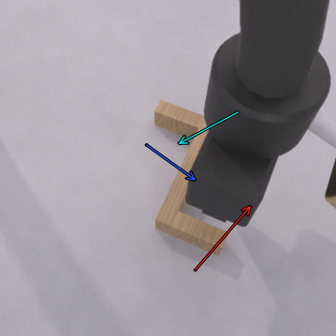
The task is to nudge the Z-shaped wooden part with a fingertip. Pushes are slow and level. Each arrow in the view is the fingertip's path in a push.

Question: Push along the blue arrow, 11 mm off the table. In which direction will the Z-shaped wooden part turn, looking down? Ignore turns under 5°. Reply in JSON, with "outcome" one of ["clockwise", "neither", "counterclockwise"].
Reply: {"outcome": "neither"}
